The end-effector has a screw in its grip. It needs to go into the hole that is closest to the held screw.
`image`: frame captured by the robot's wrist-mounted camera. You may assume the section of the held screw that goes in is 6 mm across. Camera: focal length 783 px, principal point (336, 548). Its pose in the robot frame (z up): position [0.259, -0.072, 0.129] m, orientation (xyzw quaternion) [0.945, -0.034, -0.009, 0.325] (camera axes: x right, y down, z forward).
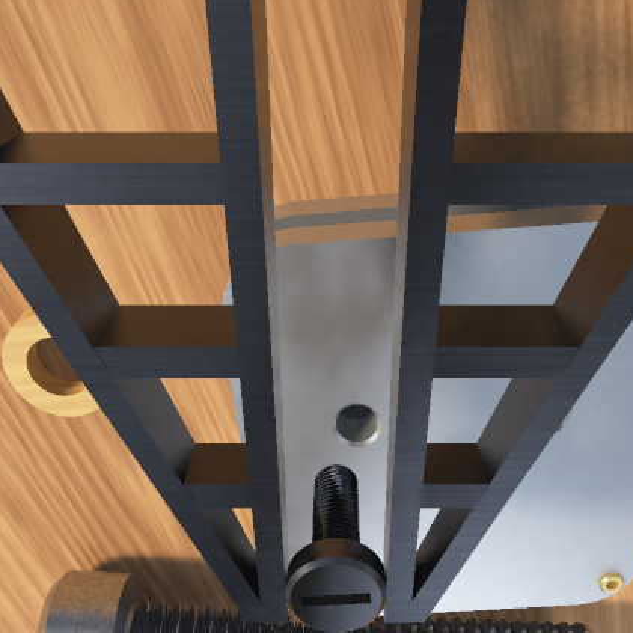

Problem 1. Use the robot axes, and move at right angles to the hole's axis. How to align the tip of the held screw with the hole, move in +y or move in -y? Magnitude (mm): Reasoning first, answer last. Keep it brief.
Move right ≈ 3.3 mm, along [1.00, -0.04, 0.00]
Move away from the camera ≈ 1.3 mm, along [-0.04, -1.00, 0.00]
y: 3.3 × -0.04 + 1.3 × -1.0 = -1.4 mm
Answer: -y, 1.4 mm
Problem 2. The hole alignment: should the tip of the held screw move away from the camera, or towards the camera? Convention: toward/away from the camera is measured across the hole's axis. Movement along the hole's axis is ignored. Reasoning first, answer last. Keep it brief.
Leading end at (336, 481), hole at (356, 425)
Gap along the axis ≈ 17.7 mm
Pushed straight in, it lands at (335, 418)
Its miss has a component of 7.3 px towards the camera
Scale that way ≈ 5.76 px/mm
Offset = 7.3 / 5.76 = 1.3 mm
Answer: Away
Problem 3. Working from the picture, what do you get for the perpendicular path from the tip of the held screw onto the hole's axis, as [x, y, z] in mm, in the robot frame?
[3.2, -1.4, 0.0]
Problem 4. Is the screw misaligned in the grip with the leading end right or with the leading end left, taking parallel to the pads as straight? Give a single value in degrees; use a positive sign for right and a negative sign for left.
0
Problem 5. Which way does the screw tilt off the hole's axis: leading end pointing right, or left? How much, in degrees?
0°
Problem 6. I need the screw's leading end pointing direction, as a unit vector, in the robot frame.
[0.00, 0.00, -1.00]
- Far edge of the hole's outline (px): (357, 443)
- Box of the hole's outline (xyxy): [335, 406, 378, 443]
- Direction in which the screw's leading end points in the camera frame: [0.00, -0.61, 0.79]
